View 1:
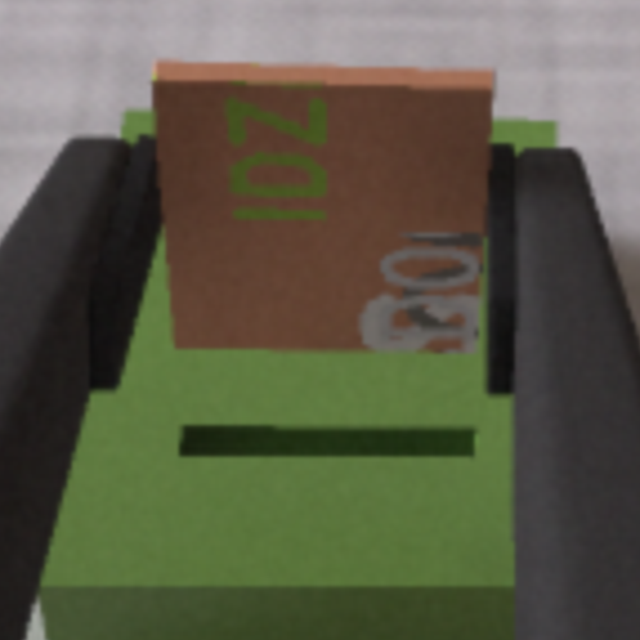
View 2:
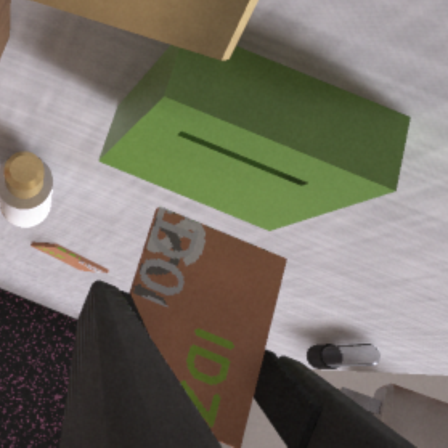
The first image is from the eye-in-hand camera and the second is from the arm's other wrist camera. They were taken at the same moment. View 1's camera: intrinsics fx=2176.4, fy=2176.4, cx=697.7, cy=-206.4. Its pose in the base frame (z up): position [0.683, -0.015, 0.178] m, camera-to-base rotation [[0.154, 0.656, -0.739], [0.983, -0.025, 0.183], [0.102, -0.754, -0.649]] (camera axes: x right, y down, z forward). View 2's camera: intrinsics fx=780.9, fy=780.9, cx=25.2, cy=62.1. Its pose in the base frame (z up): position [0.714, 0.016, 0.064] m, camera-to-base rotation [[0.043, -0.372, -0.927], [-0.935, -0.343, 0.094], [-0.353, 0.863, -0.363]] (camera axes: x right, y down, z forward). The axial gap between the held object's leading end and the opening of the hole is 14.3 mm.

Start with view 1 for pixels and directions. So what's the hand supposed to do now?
It's lined up and straight, so guide it straight in.
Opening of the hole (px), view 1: (328,441)
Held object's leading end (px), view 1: (327,341)
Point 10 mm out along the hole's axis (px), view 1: (327,373)
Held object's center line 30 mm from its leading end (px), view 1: (325,93)
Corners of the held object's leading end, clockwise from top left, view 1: (177,328), (477,332), (476,354), (174,350)
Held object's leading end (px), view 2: (221,232)
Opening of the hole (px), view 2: (242,158)
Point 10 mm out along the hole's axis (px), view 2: (227,209)
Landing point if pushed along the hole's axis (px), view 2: (241,158)
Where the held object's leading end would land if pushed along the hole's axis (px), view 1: (329,440)
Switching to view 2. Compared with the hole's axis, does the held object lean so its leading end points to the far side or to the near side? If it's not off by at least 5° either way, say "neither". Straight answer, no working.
neither
